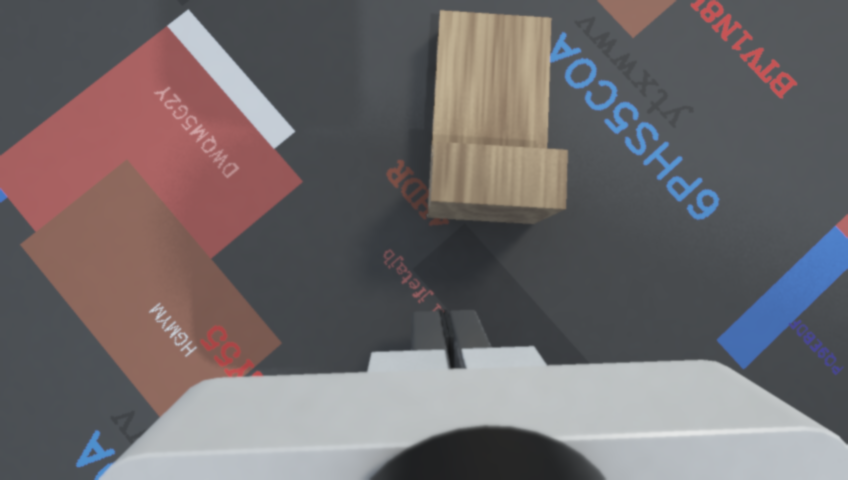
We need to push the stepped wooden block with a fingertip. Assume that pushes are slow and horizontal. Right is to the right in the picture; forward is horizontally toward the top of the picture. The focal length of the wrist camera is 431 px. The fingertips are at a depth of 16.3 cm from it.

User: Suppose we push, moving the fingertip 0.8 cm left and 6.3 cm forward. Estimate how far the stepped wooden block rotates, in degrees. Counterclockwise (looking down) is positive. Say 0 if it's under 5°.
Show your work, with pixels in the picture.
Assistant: The push goes from (444, 339) to (423, 175).
In the picture, it goes mostly up.
The center of mass is at (489, 135).
The push's line passes left of the center of mass.
Pushing up, left of the center of mass, turns it clockwise.
Answer: -20

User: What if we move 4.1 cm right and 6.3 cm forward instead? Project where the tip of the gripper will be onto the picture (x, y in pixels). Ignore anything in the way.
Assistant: (547, 176)

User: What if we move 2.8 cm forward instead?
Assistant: (443, 263)

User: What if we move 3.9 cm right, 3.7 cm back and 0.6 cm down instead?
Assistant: (544, 434)

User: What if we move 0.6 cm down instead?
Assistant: (443, 337)

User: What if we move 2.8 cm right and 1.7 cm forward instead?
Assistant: (516, 293)
